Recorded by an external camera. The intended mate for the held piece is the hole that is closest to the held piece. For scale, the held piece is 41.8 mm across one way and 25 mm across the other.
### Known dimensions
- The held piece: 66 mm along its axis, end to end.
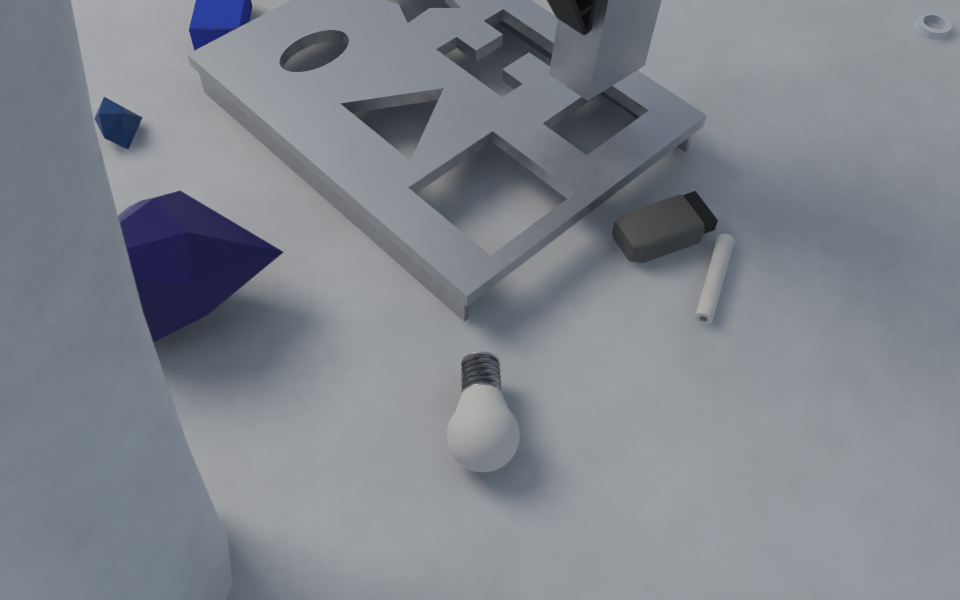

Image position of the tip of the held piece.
[597, 71]
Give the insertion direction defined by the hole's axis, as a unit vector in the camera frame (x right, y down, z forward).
[-0.03, 0.59, 0.81]
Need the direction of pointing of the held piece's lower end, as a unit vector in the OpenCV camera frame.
[-0.08, 0.62, 0.78]
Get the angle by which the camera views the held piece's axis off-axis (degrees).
53
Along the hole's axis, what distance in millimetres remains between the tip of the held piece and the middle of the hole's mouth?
28 mm
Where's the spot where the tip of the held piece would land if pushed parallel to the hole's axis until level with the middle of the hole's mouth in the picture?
[590, 114]
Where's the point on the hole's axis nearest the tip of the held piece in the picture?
[603, 73]
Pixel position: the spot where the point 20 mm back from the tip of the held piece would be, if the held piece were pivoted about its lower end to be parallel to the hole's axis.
[602, 38]
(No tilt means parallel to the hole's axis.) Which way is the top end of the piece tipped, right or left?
It's tipped right.
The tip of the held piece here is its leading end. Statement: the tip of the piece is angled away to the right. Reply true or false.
false
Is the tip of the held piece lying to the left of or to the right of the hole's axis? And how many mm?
3 mm left
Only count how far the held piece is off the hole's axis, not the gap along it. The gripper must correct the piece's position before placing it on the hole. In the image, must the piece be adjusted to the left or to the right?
To the right
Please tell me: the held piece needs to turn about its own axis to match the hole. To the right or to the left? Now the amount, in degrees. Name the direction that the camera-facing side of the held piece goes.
0 degrees
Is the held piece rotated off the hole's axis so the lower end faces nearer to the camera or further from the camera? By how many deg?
3 degrees nearer
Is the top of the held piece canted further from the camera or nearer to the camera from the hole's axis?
Further
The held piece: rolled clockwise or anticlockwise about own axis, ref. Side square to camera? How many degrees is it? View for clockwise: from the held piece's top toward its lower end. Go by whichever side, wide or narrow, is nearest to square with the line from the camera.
34 degrees clockwise
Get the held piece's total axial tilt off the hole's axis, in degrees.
4
